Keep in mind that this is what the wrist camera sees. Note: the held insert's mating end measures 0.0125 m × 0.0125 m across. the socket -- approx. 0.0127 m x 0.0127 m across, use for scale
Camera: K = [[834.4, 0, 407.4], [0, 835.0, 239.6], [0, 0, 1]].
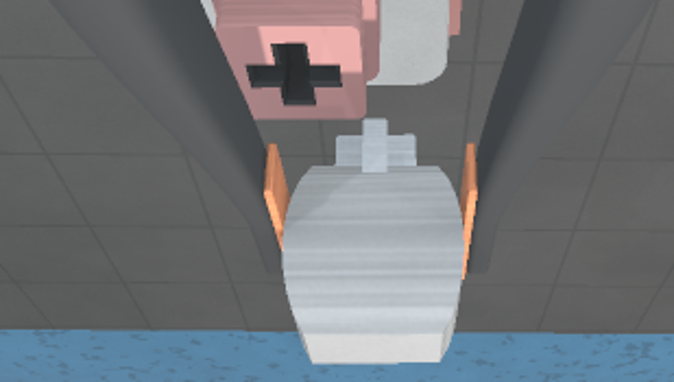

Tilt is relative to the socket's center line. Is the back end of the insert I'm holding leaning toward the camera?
No.
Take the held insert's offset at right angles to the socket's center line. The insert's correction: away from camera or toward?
Toward the camera.
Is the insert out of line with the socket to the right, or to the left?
right
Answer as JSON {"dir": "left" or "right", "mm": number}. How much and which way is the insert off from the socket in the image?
{"dir": "right", "mm": 13.2}
